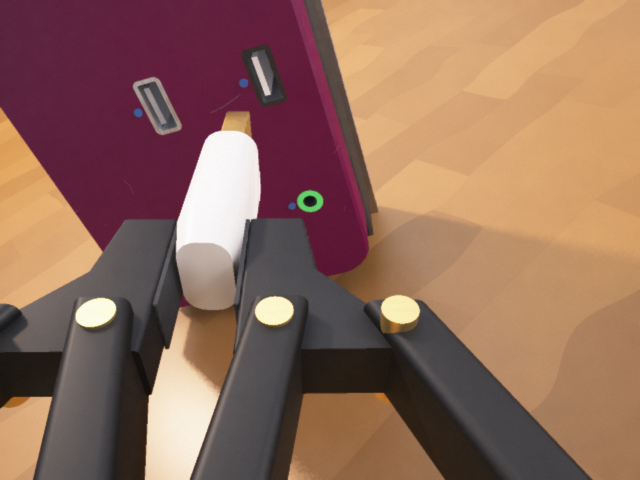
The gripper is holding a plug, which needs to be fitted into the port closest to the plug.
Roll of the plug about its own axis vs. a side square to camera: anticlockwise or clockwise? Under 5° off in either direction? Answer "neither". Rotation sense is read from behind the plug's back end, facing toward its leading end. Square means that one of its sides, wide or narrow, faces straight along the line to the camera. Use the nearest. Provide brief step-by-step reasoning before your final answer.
Across its leading end, its midline runs from [229, 137] to [251, 138]
Square to the camera, that would run from [229, 135] to [251, 140]
So it's rolled about 17° anticlockwise
Final answer: anticlockwise

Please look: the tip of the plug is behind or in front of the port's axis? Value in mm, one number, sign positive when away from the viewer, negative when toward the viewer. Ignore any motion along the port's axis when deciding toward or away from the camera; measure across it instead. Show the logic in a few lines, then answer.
Leading end at [240, 138], port at [264, 76]
Gap along the axis ≈ 22.7 mm
Pushed straight in, it lands at [250, 90]
Its miss has a component of 16.1 px away from the viewer
Scale that way ≈ 4.03 px/mm
Offset = 16.1 / 4.03 = 4.0 mm
Final answer: +4.0

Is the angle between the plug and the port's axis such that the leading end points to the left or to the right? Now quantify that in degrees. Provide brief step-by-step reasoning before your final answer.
Leading end at [240, 138]
30 mm back along its center line: [219, 228]
If it were straight, that would be at [221, 229]
The difference has a component of 2.5 px to the left
At about 6.29 px/mm, that's 2.5 / 6.29 = 0.4 mm
Its back end leans asin(0.4 / 30) = 1° that way, so its leading end points to the right
Final answer: 1° right

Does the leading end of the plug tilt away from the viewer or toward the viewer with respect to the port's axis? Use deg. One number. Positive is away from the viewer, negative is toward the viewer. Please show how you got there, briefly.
If it were straight, the plug would be seen about 30° from end-on
It's seen about 30° from end-on
Its back end leans 30 - 30 = 0°
Final answer: 0

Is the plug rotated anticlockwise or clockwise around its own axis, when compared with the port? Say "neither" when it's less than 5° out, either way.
clockwise

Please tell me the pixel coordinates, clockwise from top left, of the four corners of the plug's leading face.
[226, 110], [249, 110], [254, 163], [232, 163]

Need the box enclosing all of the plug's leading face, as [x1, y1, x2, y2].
[226, 110, 254, 163]

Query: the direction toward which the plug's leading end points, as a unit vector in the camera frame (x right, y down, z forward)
[0.01, -0.63, 0.78]

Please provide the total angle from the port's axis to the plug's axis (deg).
1
